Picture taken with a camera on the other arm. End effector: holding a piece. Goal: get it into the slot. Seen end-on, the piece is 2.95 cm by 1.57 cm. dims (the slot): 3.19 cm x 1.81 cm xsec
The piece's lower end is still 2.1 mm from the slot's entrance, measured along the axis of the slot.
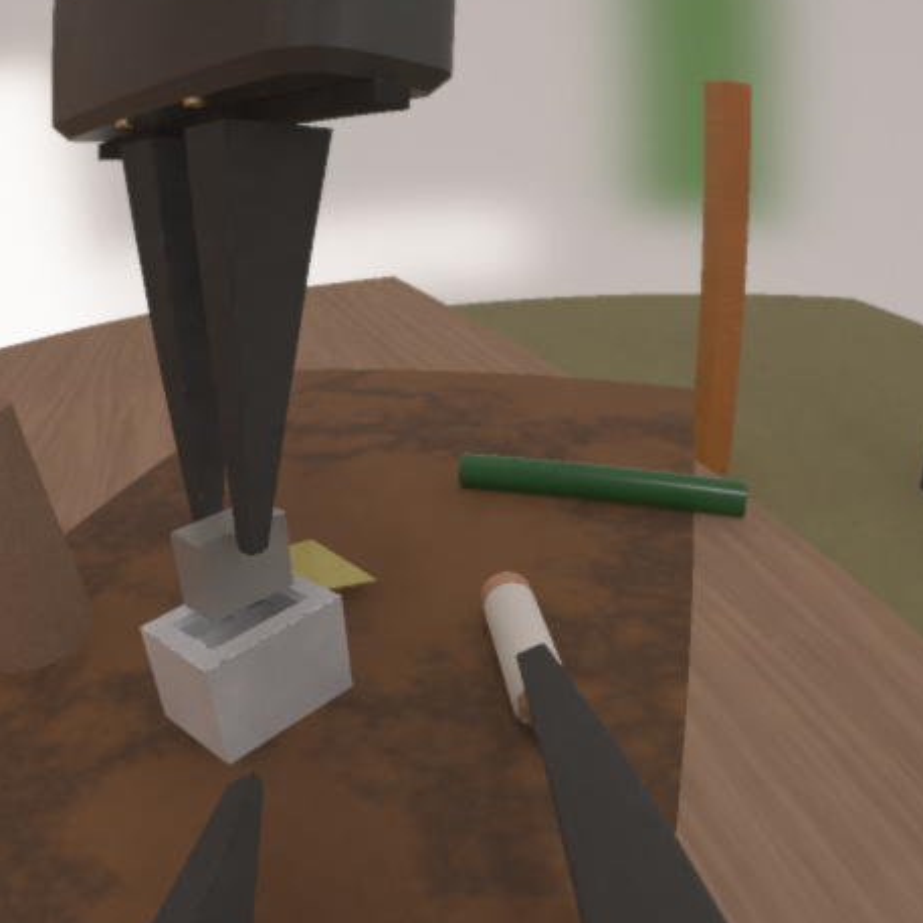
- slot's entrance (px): (239, 610)
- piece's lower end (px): (239, 596)
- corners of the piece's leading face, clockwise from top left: (187, 607), (262, 572), (291, 586), (214, 623)
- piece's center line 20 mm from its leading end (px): (230, 536)
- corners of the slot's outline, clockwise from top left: (179, 623), (263, 579), (299, 597), (213, 645)
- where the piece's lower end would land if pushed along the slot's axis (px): (240, 602)
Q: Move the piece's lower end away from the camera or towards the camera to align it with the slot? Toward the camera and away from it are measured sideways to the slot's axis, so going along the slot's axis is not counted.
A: towards
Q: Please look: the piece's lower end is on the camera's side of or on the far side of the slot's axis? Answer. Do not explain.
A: far side
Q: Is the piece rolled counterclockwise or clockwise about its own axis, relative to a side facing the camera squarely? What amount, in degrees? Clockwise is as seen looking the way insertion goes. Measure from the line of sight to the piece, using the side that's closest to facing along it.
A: counterclockwise, 31 degrees
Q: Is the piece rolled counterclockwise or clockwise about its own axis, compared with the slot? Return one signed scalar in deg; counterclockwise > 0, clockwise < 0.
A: 0
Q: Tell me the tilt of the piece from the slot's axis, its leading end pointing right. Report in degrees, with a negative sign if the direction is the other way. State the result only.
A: -2
